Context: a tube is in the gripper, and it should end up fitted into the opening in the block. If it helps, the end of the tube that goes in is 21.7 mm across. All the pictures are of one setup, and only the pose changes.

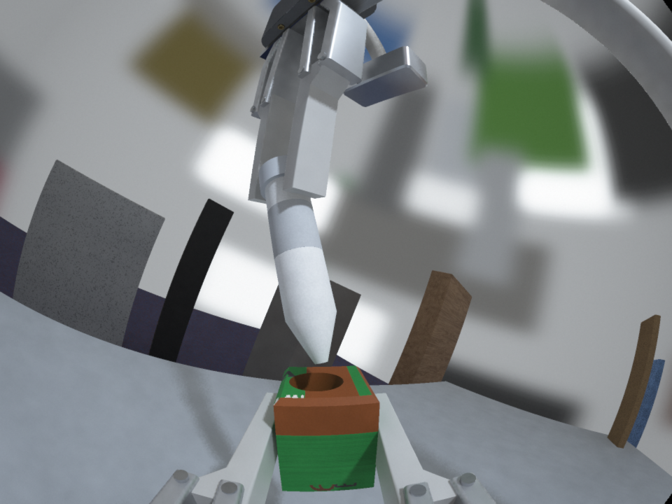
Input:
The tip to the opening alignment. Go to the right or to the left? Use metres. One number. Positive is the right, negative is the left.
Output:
-0.0022
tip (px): (321, 362)
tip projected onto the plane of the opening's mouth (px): (321, 383)

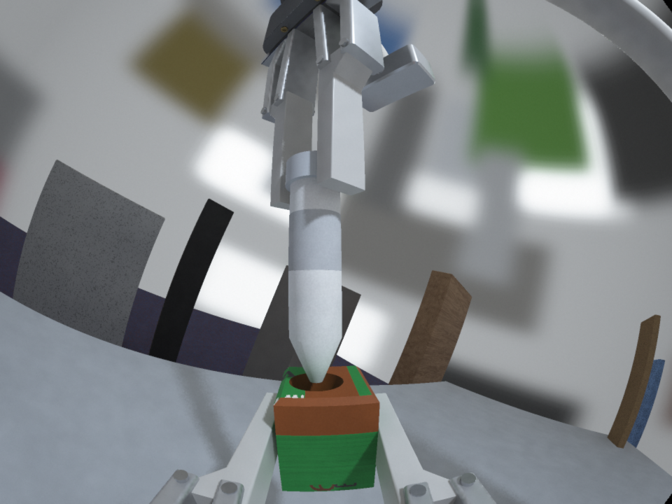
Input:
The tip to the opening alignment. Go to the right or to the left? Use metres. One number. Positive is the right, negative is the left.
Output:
0.0000
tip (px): (316, 380)
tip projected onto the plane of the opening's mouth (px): (316, 381)

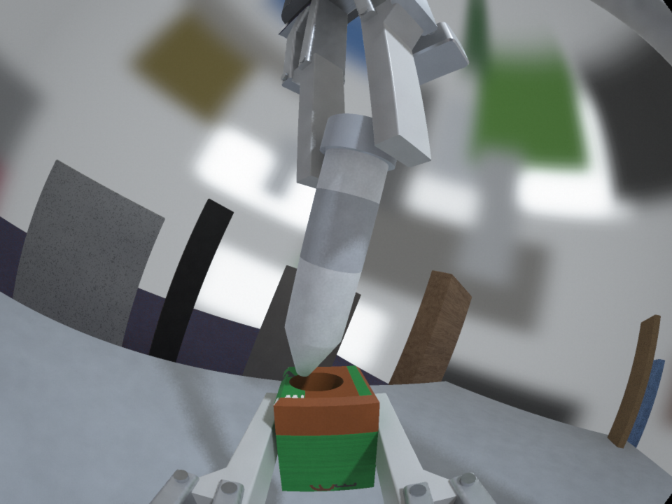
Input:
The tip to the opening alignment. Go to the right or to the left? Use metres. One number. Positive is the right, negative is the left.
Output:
0.0054
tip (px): (302, 372)
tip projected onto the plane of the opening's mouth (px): (303, 384)

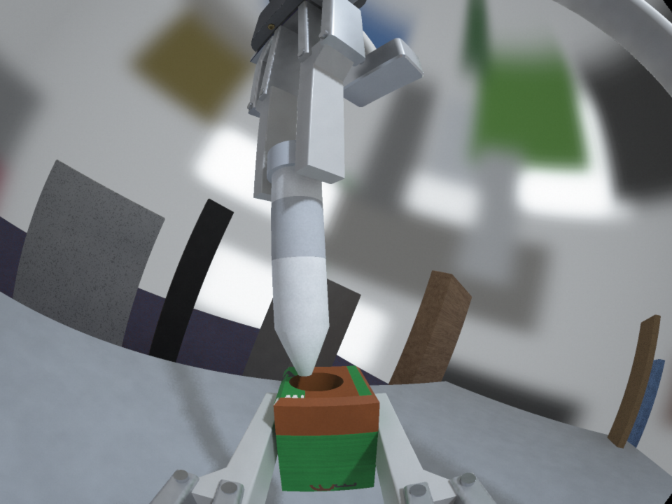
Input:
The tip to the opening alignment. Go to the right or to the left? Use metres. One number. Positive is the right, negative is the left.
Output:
0.0045
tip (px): (305, 374)
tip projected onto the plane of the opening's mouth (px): (305, 384)

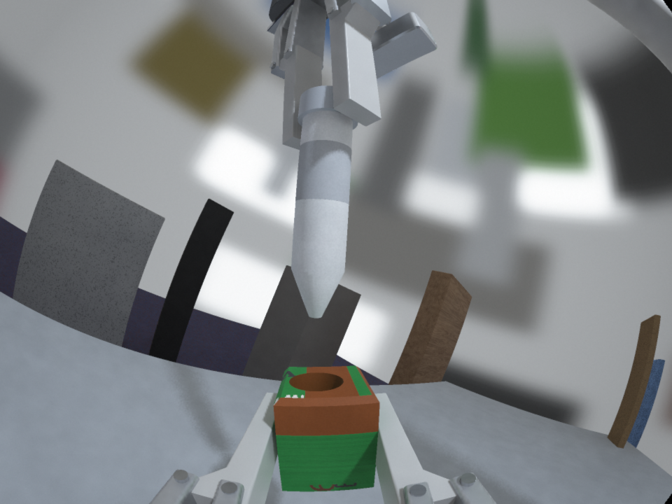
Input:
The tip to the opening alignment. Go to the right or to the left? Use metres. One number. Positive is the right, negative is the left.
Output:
0.0000
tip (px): (315, 316)
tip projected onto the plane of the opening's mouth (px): (316, 379)

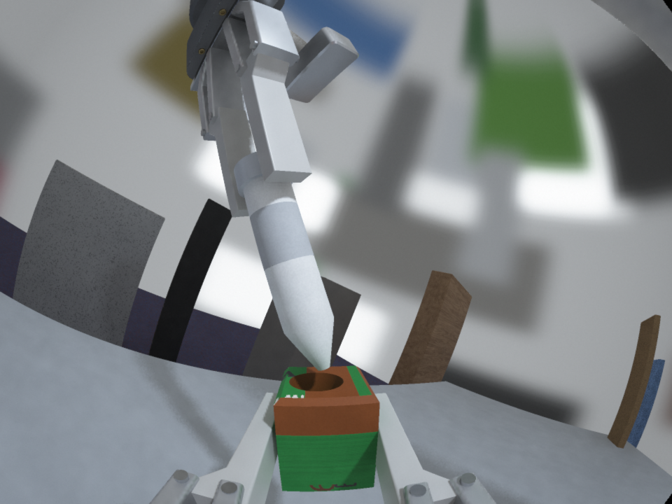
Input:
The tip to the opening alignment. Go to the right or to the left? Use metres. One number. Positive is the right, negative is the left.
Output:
-0.0032
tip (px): (323, 367)
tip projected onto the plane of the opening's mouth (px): (324, 380)

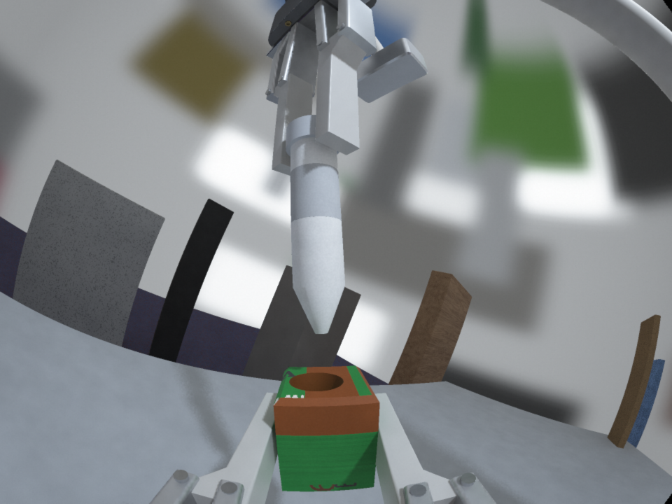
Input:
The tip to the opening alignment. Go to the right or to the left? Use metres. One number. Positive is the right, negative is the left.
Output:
-0.0024
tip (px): (321, 332)
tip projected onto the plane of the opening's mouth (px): (322, 379)

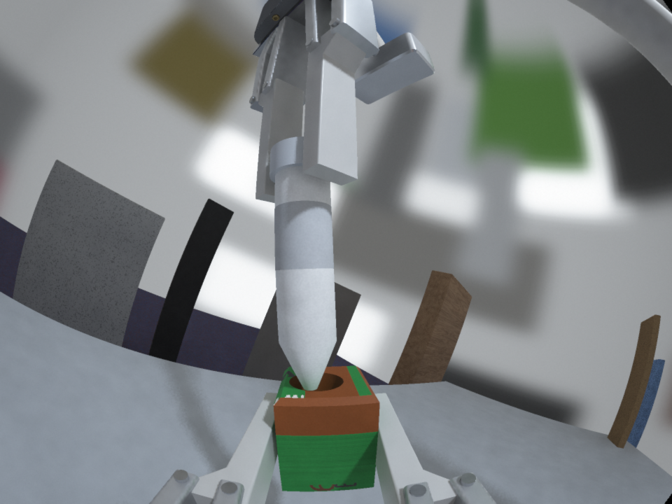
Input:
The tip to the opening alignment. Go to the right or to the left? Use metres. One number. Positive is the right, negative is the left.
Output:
0.0024
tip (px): (310, 387)
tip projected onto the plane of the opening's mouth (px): (310, 388)
